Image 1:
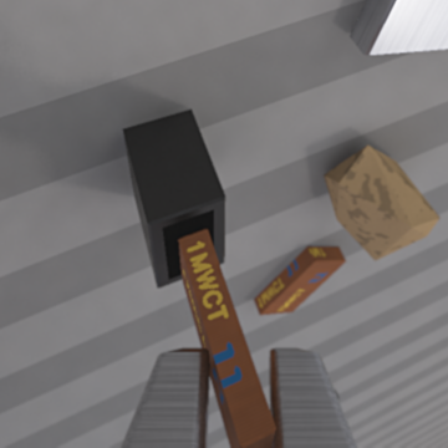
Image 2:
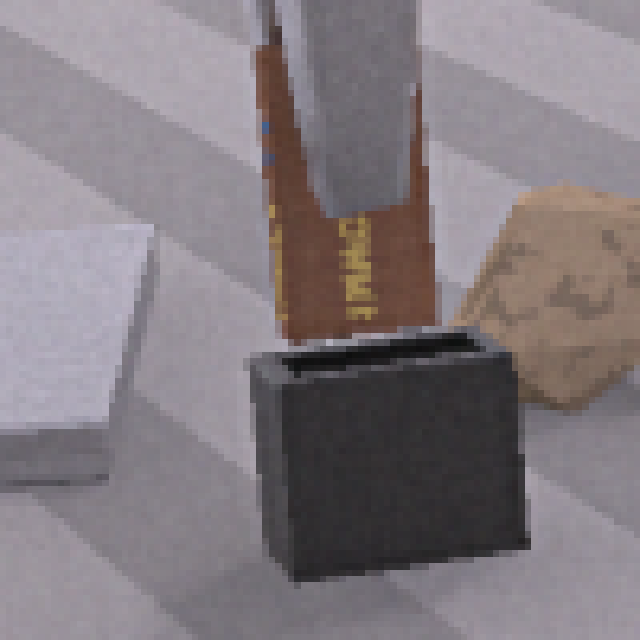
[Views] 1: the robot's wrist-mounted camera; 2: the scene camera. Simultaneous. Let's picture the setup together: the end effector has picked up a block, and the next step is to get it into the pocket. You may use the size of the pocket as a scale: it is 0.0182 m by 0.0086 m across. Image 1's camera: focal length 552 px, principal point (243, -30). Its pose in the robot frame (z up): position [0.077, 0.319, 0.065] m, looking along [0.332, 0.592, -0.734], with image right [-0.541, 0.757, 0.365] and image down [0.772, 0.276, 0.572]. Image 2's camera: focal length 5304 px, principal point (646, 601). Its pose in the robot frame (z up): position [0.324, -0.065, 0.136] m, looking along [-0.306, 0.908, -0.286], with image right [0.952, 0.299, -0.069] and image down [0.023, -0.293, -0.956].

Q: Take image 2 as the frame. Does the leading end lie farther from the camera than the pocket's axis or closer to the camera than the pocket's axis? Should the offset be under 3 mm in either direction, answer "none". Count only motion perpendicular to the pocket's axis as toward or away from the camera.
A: none
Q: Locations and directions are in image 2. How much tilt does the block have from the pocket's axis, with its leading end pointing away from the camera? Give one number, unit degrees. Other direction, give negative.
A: 0
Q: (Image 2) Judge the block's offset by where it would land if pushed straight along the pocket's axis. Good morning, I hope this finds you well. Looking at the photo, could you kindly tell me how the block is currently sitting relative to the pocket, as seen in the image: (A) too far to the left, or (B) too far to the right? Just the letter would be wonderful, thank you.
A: A
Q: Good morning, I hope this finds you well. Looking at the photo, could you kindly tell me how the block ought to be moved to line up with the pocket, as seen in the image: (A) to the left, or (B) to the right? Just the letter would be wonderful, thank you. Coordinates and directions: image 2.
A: B
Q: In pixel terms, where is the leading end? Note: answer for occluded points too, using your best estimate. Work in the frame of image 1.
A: (193, 254)
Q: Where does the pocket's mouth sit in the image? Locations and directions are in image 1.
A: (190, 246)
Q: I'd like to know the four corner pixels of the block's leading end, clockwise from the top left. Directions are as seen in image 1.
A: (178, 238), (206, 227), (208, 269), (181, 279)
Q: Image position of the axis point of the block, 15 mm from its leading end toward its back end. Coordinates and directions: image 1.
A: (224, 352)
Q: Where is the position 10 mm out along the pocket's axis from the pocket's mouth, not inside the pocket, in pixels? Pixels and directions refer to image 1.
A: (208, 306)
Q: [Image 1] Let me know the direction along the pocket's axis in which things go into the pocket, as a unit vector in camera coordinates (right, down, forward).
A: [-0.37, -0.57, 0.73]
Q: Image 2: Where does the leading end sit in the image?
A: (359, 331)
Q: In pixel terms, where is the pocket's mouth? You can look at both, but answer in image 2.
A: (380, 353)
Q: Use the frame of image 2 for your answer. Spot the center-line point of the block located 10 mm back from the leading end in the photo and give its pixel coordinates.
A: (350, 225)
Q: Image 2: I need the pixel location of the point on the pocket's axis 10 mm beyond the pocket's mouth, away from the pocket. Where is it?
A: (370, 248)
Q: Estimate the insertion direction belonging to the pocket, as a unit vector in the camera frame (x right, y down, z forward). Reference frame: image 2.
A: [0.07, 0.96, 0.29]
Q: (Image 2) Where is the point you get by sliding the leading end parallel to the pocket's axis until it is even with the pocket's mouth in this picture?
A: (361, 356)
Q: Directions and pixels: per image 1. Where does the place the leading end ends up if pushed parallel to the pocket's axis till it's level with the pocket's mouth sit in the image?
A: (189, 241)
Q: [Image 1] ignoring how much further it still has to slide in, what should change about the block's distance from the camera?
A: make it farther
